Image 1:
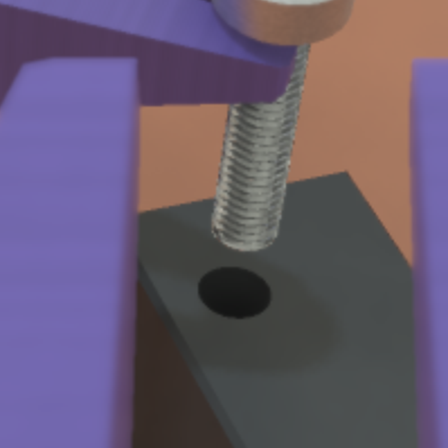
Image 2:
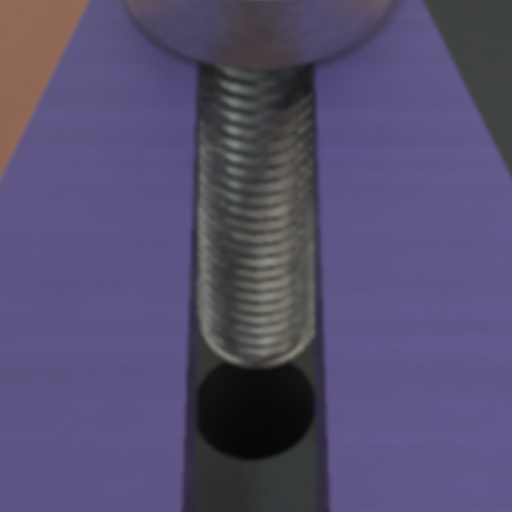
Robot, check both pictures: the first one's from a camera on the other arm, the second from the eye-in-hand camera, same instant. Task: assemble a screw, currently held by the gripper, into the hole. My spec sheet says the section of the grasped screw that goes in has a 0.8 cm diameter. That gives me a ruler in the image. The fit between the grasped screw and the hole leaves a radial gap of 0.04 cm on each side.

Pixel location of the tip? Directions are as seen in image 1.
[244, 228]
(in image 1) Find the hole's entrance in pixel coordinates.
[234, 292]
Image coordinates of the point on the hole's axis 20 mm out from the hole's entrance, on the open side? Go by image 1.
[256, 165]
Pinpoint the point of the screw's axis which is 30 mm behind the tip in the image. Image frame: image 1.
[275, 34]
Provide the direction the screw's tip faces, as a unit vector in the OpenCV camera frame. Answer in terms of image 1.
[-0.12, 0.68, 0.72]
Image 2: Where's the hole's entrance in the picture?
[254, 405]
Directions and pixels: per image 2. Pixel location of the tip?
[257, 320]
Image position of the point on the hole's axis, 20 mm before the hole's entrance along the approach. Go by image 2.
[231, 245]
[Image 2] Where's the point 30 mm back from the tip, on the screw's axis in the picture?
[257, 27]
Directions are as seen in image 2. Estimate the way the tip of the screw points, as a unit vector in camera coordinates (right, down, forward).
[0.00, 0.62, 0.78]
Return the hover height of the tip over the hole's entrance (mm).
11.1 mm
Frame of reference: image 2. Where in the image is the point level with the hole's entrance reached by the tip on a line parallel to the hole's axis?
[268, 405]
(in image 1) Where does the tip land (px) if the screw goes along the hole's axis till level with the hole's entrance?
[232, 297]
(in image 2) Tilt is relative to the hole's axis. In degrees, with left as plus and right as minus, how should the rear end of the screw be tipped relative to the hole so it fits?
+4°
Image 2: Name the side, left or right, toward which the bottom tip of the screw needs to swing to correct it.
right
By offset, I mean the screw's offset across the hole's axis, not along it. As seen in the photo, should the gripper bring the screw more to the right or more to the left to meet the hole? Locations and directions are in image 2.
It should bring it more to the left.
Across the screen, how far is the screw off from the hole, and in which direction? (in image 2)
1.0 mm to the right
